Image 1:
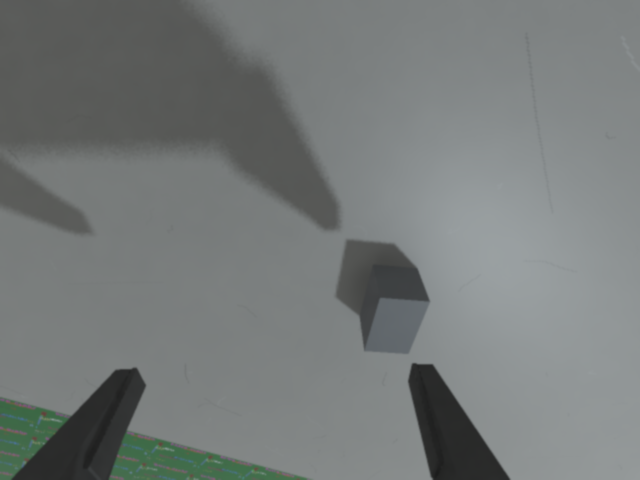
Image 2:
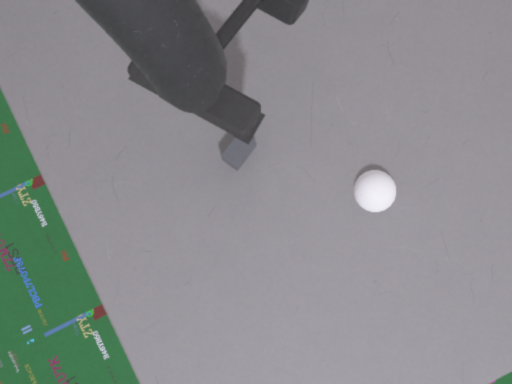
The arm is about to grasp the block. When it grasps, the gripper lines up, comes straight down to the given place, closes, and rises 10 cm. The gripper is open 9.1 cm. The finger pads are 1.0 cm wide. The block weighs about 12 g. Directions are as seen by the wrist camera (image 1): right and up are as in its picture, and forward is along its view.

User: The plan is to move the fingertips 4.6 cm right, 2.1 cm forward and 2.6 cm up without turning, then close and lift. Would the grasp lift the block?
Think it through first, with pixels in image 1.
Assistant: Open fingertips: (284, 290) and (511, 286)
Their height above the table: 1.6 cm
Way in: clear.
The fingers overlap it by 0.5 cm from their tips.
Width at the pads: 2.0 cm
Once gripped, the pads press on it head-on.
Weight: about 12 g
Center of mass: (390, 309), 1.5 cm horizontally from the middle of where it's gripped
The pads can hold that.
Answer: Yes

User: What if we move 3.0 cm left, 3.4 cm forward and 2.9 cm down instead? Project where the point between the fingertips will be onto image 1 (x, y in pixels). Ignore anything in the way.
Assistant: (218, 411)

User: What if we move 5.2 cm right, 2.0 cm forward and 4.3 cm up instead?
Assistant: (413, 245)

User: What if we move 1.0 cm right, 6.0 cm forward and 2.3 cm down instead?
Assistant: (310, 373)

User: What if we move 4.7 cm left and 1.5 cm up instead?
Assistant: (136, 330)

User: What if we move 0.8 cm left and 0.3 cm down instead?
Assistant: (252, 382)

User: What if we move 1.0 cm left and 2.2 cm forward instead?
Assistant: (259, 352)

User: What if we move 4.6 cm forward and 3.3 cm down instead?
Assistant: (288, 406)
